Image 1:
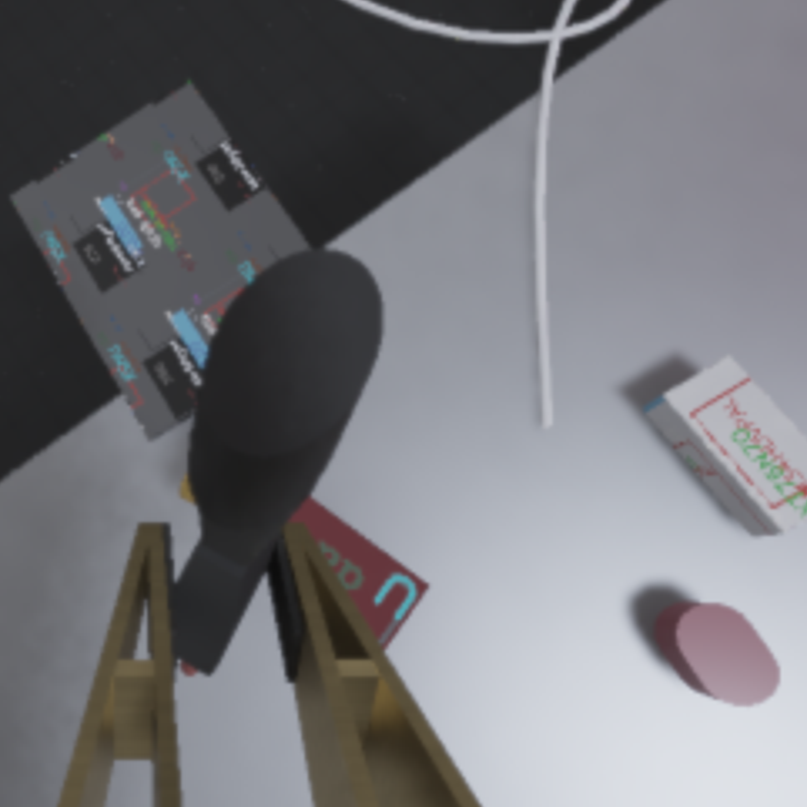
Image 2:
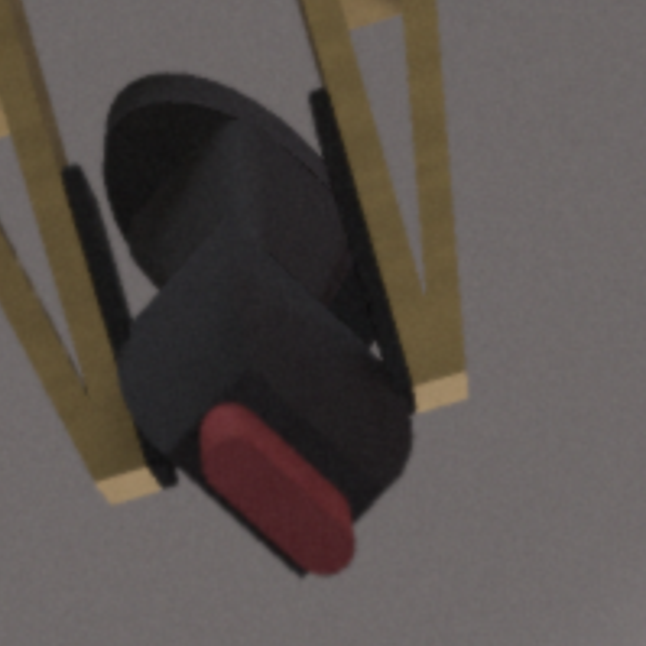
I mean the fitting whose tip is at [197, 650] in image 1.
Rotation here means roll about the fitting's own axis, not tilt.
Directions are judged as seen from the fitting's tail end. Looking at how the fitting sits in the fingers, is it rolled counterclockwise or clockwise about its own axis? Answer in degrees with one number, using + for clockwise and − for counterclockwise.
30.8

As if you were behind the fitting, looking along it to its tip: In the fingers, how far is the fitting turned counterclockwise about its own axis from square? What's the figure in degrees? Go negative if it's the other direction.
-30.8

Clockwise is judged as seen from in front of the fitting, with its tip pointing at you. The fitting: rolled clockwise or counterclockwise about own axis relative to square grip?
Counterclockwise

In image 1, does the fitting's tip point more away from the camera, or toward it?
Away

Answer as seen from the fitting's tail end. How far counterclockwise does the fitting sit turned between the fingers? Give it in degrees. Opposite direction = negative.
-30.8
